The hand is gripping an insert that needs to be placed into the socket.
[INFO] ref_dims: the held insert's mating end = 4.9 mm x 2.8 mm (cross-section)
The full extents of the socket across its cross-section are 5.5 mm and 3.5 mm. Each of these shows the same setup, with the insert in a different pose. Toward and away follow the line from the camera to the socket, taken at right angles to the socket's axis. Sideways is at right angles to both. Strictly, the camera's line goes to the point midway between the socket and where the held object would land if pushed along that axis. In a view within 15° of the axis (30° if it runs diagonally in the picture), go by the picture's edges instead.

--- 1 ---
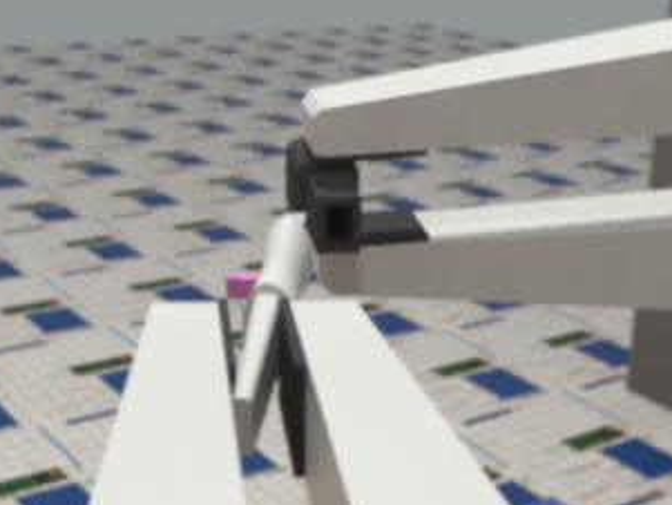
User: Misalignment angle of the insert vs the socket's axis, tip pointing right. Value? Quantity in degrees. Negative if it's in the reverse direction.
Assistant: +11

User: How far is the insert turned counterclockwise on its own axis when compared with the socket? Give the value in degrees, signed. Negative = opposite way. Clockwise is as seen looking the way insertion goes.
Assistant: +3

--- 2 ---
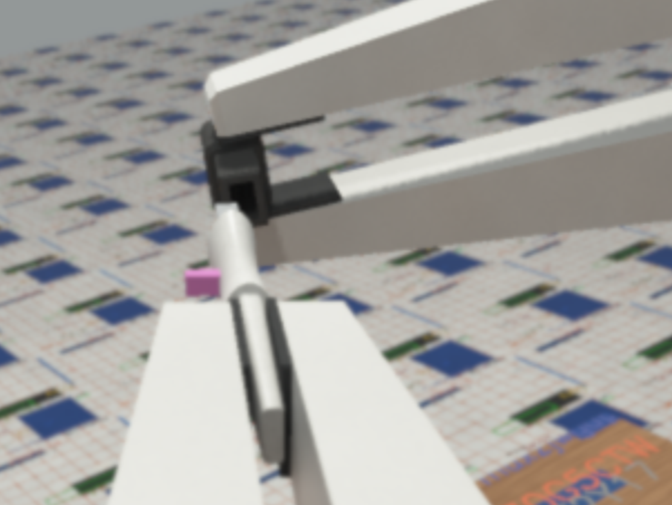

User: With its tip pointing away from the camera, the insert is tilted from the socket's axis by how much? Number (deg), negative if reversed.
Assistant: -2

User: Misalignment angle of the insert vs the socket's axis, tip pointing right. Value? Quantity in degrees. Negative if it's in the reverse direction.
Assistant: -1

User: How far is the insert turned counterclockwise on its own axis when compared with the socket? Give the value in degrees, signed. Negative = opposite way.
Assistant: -9

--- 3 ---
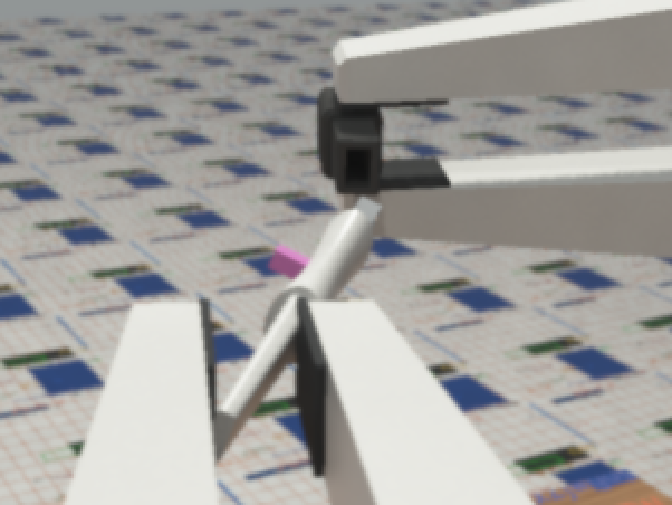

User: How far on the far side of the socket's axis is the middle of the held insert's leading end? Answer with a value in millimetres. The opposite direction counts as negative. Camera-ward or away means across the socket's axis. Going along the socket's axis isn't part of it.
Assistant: +2.4

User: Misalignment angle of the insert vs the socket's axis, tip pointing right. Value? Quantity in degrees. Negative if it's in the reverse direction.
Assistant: +20

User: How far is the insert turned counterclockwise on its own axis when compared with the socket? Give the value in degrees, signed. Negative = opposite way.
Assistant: -19

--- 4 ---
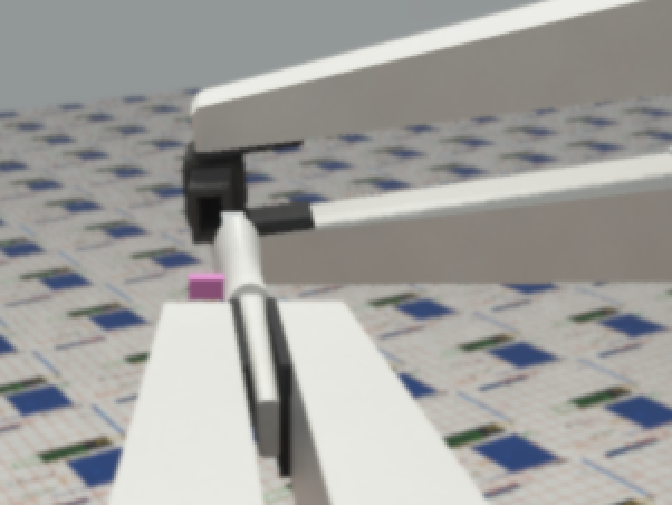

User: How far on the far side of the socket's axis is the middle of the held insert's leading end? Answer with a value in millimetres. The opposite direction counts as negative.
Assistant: -0.9

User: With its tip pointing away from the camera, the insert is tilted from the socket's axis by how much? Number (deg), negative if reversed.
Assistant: -2

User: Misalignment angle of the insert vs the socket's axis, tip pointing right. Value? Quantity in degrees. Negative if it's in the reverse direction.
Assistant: -5

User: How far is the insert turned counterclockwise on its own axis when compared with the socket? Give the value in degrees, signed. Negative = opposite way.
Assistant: -5

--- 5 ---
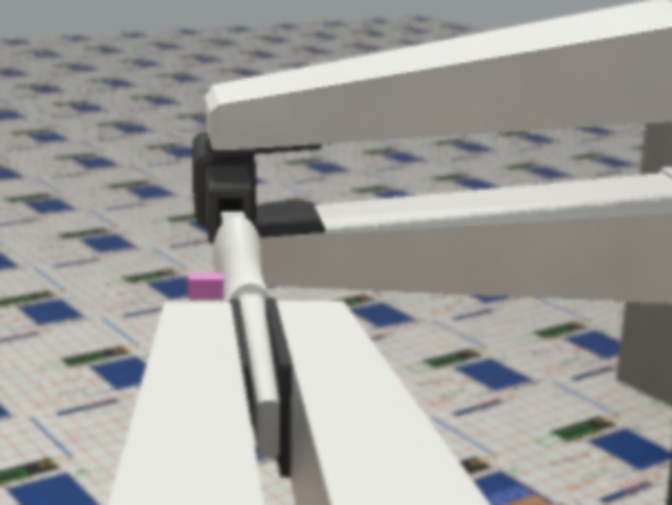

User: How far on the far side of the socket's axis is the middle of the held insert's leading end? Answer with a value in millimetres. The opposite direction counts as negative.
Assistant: 0.0

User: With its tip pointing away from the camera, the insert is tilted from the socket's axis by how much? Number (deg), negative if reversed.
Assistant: 0

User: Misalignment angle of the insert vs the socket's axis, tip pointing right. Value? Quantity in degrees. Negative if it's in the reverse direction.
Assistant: 0

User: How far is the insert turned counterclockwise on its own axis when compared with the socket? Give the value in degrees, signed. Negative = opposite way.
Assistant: 0

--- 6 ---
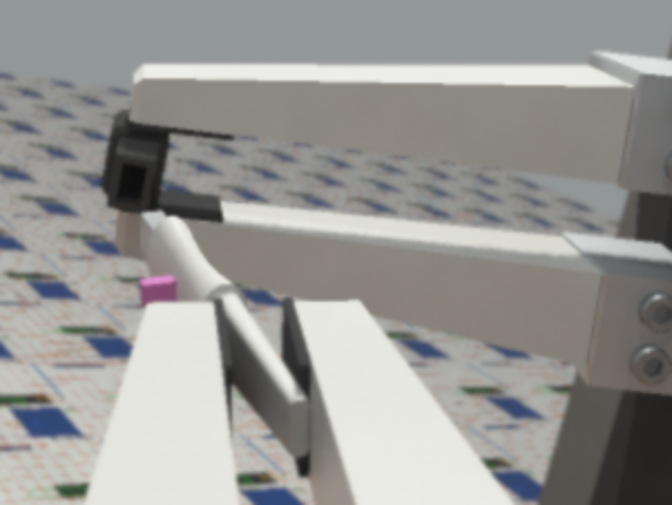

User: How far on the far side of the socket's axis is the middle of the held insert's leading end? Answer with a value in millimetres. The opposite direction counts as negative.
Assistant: +2.7

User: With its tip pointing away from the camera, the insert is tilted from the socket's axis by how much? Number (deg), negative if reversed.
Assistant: -2

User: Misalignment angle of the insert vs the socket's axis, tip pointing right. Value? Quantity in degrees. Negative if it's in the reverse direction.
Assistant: -17

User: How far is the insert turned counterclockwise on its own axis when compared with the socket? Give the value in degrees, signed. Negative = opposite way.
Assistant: +11

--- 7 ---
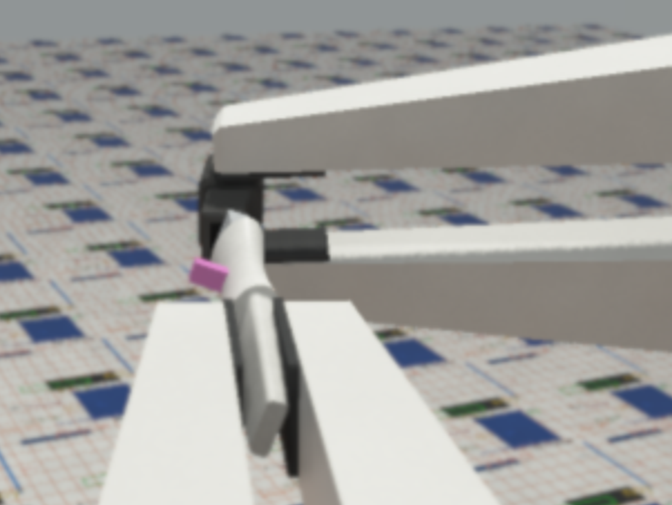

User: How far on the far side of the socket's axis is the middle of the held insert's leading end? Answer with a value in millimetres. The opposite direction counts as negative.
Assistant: -2.8

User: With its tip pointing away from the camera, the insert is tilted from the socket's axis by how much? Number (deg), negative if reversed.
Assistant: +2

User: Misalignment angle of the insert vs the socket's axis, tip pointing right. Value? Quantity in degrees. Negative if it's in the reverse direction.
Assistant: -8

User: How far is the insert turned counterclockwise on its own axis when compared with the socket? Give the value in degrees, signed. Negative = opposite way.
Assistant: -20

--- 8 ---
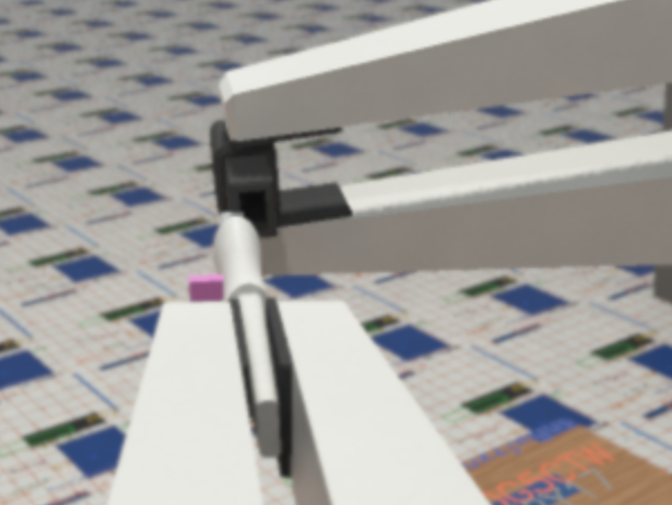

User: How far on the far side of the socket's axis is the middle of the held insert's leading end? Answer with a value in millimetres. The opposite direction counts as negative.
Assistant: +1.9

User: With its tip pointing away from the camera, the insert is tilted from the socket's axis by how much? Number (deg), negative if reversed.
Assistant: +2

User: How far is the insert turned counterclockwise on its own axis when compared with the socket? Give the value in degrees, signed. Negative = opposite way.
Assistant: -1
